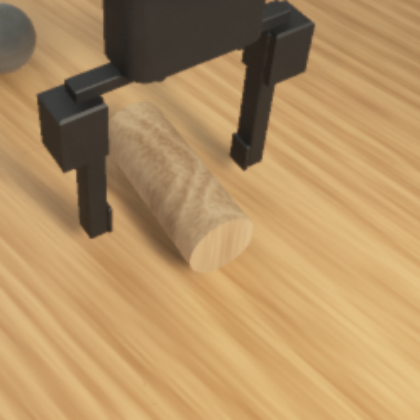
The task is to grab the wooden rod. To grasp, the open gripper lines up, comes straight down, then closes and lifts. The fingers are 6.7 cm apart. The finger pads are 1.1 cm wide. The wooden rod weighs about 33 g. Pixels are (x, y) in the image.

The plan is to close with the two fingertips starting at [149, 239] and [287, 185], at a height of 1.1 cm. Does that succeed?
Yes
